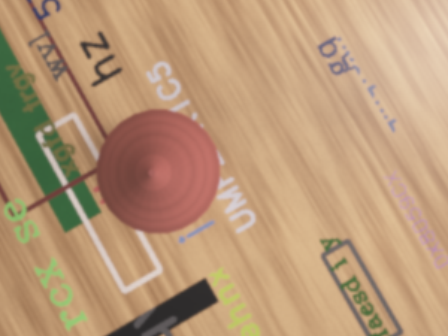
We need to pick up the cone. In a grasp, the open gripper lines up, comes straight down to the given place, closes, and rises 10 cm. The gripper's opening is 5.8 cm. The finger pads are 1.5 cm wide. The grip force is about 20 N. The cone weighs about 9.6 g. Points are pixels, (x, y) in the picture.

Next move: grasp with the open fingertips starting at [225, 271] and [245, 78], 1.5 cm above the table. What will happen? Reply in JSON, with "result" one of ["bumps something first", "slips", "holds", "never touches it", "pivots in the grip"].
{"result": "never touches it"}
